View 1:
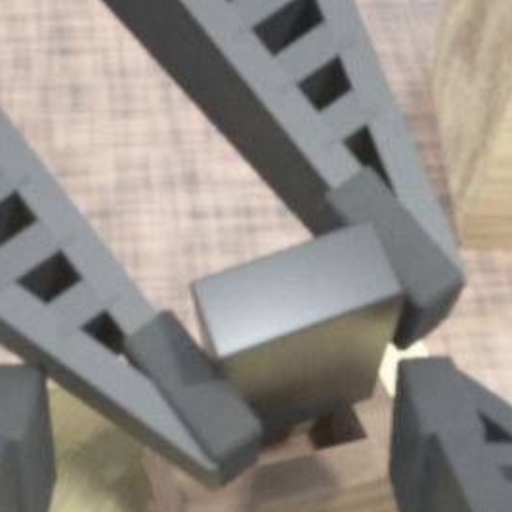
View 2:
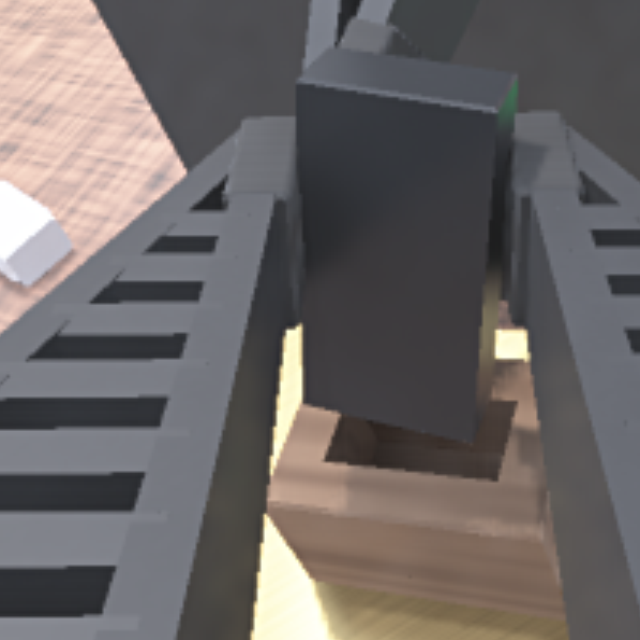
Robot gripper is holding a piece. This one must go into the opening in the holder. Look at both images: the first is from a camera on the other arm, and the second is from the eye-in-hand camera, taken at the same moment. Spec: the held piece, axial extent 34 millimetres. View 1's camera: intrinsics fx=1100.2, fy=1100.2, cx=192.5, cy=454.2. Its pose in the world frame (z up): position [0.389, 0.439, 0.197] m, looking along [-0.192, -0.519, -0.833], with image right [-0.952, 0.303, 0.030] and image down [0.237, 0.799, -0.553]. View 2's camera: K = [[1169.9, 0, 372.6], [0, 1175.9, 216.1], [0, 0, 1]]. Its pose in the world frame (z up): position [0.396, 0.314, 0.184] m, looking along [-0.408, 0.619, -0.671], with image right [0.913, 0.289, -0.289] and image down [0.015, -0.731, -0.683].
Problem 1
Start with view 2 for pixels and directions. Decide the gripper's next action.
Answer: Swing the piece's upper end 21° left and 8° to the near side, pivoting on its leading end. Move the piece 0.7 mm right. Then slide it straight in.
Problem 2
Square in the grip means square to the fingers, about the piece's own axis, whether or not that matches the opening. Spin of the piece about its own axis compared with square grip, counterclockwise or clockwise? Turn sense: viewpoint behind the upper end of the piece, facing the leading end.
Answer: clockwise
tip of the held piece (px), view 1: (291, 393)
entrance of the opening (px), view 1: (282, 426)
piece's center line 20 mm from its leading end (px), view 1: (293, 338)
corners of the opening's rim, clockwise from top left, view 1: (197, 414), (340, 379), (368, 438), (221, 475)
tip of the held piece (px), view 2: (397, 401)
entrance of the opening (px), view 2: (419, 431)
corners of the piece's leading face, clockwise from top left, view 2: (329, 360), (491, 396), (472, 446), (302, 406)
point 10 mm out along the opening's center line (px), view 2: (391, 371)
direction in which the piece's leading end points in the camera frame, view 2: [-0.01, 0.86, 0.51]
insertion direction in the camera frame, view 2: [0.29, 0.68, 0.67]
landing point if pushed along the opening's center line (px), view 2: (413, 434)
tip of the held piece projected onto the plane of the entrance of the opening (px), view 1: (286, 422)
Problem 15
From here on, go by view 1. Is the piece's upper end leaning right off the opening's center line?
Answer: no
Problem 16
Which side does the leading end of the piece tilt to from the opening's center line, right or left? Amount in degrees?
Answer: 2° right
